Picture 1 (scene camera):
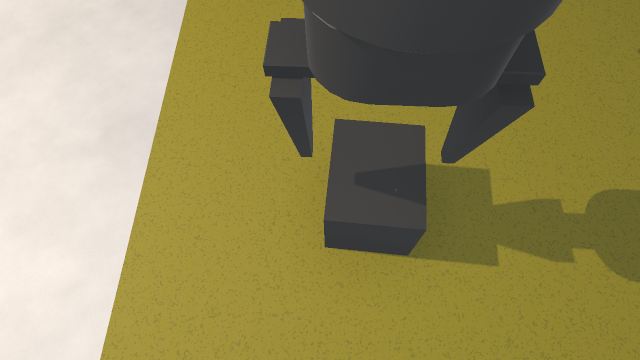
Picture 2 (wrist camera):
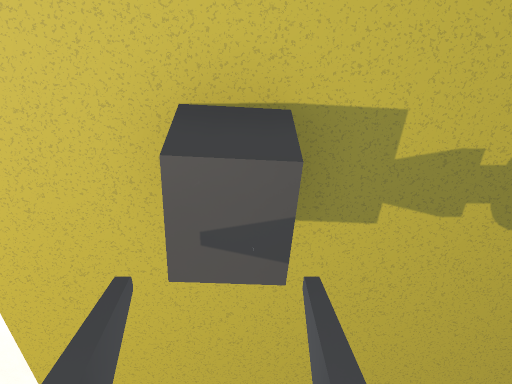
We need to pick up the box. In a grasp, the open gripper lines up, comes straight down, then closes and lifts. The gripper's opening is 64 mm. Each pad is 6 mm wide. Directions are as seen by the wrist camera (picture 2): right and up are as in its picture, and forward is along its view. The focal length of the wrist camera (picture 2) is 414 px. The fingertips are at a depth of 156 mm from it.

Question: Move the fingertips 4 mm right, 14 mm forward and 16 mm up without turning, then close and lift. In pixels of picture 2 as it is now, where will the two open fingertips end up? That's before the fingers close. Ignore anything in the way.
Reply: (153, 235) and (309, 235)

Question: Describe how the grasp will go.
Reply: The fingers miss it, and close on air.

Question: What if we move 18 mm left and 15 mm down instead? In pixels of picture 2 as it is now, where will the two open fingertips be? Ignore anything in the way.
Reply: (84, 322) and (255, 321)

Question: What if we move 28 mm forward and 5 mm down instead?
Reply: (151, 278) and (296, 278)

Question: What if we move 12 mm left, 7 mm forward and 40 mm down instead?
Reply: (106, 379) and (269, 378)

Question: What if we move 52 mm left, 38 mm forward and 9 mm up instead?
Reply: (45, 245) and (183, 245)

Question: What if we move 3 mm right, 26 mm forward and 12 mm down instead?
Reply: (157, 296) and (303, 295)

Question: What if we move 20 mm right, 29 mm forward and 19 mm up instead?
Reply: (197, 225) and (340, 226)
